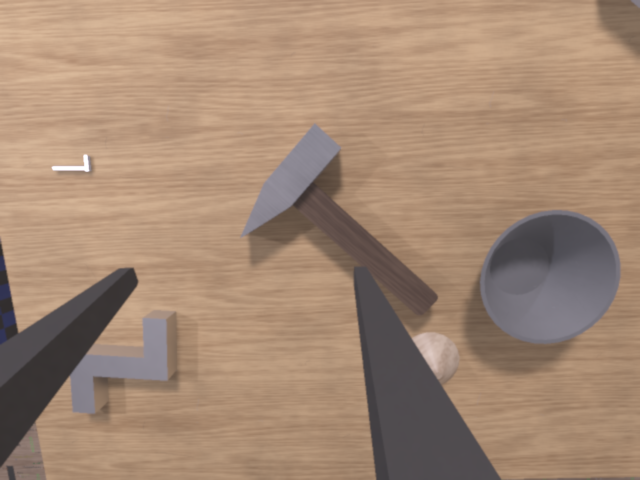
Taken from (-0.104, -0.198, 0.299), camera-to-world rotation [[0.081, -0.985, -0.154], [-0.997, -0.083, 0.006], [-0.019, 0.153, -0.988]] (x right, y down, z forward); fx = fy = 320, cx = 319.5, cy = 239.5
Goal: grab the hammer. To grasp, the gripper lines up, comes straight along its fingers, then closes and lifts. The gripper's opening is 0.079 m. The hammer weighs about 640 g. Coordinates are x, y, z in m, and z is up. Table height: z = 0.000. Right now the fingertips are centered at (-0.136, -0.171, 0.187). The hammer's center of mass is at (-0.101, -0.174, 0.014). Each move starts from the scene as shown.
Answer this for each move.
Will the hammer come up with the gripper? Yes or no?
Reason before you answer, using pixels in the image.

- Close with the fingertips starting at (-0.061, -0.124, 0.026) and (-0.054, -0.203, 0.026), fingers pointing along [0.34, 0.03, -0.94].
Open fingertips: (241, 130) and (337, 129)
Their height above the table: 0.026 m
Way in: clear.
The fingers overlap it by 0.005 m from their tips.
They meet a corner or a slope.
That's too steep for friction to hold.
Answer: No

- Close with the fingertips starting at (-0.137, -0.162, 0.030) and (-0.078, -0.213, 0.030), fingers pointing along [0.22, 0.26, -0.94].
Open fingertips: (280, 226) and (348, 159)
Their height above the table: 0.030 m
Way in: clear.
Between the pads: nothing. They close 0.007 m short of it.
Answer: No
